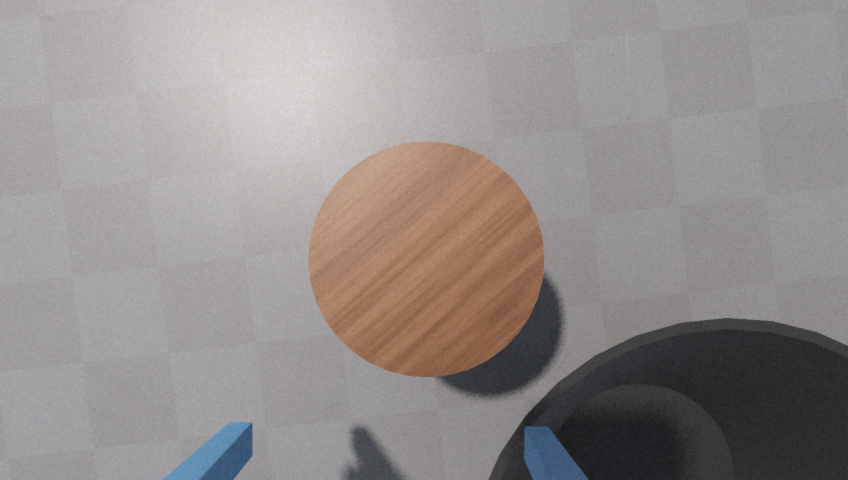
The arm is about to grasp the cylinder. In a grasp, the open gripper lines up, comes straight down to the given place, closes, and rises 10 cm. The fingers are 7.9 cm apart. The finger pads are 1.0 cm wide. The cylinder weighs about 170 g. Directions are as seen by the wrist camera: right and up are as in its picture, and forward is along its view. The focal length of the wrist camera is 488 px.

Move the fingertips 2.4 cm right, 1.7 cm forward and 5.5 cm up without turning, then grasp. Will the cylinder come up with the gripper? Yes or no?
No

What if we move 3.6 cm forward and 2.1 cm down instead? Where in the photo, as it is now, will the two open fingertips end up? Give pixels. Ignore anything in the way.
(287, 457) and (504, 460)

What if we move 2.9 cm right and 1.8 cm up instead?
(351, 376) and (623, 380)
